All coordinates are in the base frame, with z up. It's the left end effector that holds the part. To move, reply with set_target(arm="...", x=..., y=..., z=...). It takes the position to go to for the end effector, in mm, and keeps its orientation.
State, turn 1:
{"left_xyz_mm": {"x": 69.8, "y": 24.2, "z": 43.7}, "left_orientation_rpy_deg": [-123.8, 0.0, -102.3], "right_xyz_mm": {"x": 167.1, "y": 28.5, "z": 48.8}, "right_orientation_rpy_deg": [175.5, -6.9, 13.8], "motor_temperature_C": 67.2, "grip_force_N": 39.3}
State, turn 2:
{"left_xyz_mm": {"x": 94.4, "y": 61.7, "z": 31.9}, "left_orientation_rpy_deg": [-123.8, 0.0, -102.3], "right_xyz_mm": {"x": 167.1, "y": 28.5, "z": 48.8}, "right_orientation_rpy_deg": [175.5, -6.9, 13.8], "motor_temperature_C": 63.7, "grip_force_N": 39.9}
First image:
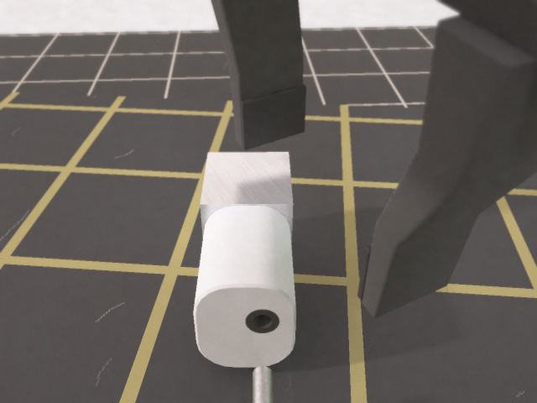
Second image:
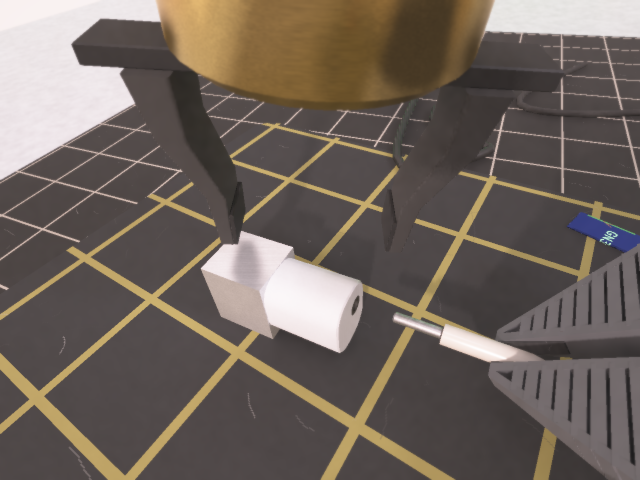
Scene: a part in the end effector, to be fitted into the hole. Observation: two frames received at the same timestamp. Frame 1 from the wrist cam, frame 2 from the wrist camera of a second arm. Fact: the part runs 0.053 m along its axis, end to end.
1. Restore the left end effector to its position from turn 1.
set_target(arm="left", x=69.8, y=24.2, z=43.7)
